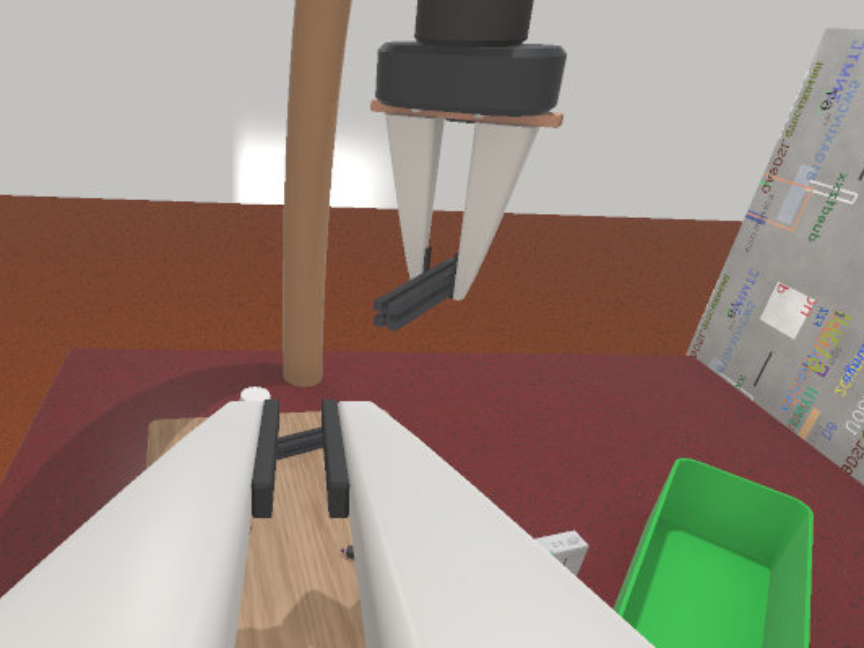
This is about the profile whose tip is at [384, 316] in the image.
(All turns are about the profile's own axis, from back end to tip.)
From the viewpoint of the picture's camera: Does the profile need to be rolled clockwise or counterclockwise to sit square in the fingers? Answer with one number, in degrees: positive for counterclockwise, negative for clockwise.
-5
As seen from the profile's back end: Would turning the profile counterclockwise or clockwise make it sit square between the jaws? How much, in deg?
counterclockwise, 5°
